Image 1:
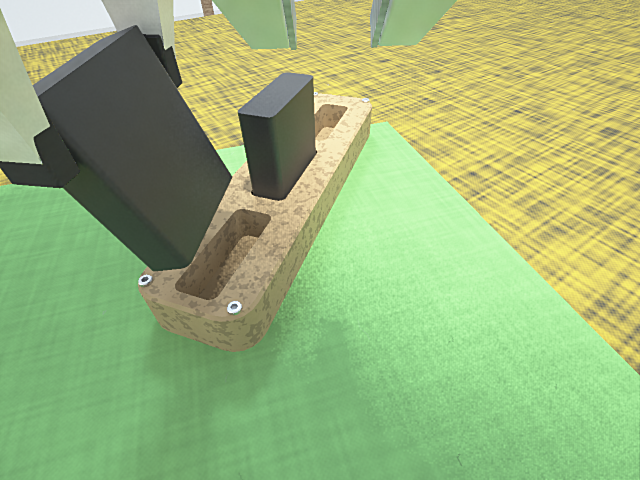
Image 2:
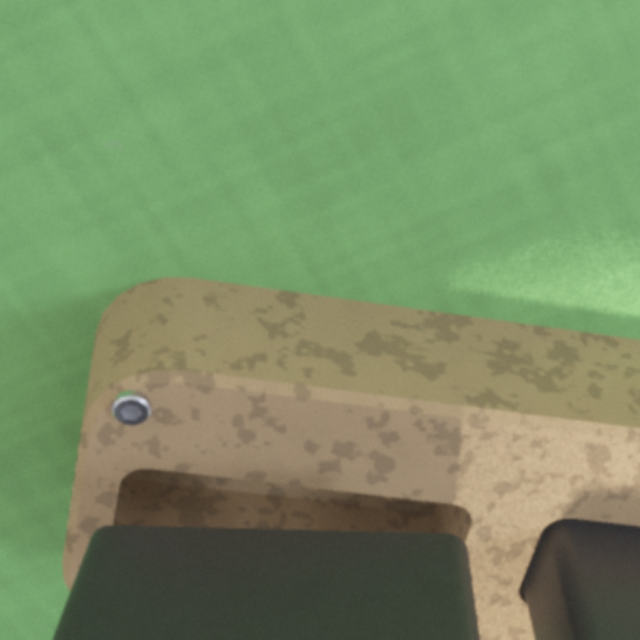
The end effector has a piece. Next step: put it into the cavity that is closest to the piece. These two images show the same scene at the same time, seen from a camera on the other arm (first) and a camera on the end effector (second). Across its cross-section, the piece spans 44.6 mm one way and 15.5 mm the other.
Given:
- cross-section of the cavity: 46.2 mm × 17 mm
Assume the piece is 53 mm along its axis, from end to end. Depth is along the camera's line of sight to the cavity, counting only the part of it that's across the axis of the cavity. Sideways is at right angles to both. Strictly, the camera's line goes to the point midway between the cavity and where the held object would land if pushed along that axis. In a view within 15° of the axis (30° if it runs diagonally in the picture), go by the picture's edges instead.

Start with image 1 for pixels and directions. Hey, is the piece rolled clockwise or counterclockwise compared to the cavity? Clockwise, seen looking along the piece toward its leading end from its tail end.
counterclockwise
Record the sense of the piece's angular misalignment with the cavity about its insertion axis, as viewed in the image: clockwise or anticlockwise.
anticlockwise
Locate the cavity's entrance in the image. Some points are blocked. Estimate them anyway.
(227, 248)
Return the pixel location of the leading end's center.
(195, 218)
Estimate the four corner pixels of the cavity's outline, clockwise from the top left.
(237, 207), (274, 215), (214, 302), (170, 289)
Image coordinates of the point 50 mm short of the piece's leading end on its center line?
(82, 77)
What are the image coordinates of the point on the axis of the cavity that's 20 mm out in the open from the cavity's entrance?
(215, 207)
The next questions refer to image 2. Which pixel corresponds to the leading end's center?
(278, 587)
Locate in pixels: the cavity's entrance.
(291, 534)
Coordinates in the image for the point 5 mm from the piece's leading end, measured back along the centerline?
(275, 610)
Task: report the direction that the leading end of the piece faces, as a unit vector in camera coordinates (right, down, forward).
[0.03, -0.27, 0.96]
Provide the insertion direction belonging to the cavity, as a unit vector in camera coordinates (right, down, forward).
[-0.05, -0.54, 0.84]
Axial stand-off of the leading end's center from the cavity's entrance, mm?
16 mm
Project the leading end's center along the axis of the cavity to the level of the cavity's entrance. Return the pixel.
(275, 493)
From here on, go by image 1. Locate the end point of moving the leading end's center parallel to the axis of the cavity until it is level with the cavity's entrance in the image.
(207, 250)
